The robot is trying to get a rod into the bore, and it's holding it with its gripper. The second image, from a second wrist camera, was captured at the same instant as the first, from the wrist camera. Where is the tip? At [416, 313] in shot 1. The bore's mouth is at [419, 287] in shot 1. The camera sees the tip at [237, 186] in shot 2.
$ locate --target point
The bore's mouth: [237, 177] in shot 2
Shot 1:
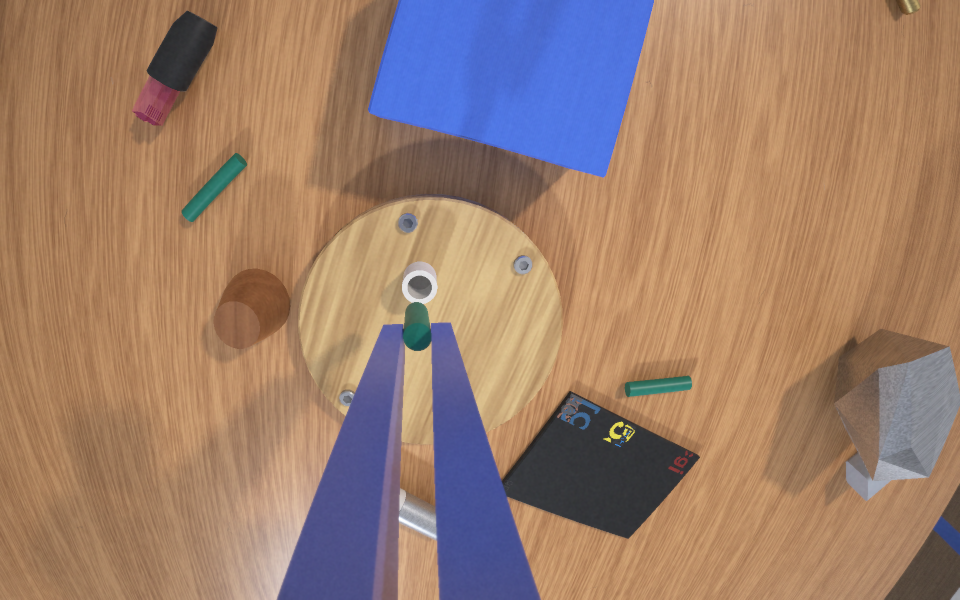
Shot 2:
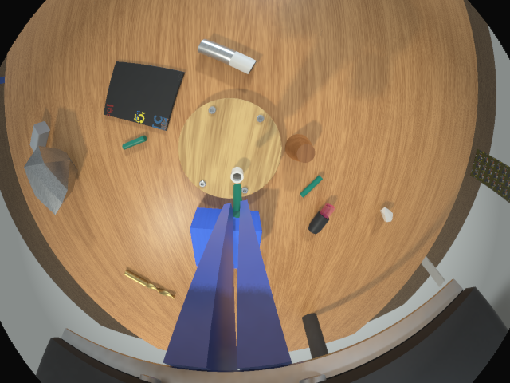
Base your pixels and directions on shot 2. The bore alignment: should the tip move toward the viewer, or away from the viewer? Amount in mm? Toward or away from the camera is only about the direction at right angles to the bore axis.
away, 1 mm
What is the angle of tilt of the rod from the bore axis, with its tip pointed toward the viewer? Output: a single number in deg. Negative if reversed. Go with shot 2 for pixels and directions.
10.0
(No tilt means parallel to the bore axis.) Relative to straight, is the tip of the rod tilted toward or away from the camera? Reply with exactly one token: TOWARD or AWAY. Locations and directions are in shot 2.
TOWARD
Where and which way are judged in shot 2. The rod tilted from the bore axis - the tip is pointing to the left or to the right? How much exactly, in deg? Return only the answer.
left, 1.0°
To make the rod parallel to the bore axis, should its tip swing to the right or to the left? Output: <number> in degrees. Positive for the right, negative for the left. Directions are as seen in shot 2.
1.0
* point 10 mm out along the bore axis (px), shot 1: [419, 297]
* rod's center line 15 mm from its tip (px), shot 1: [416, 323]
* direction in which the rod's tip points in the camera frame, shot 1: [-0.12, -0.15, 0.98]
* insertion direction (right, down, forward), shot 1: [-0.10, -0.32, 0.94]
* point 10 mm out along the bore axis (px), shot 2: [236, 181]
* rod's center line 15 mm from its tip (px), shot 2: [237, 199]
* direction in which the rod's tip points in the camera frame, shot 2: [-0.09, -0.62, 0.78]
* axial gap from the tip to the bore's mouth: 21 mm
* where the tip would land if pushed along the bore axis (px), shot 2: [237, 176]
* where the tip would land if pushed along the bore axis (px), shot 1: [417, 290]
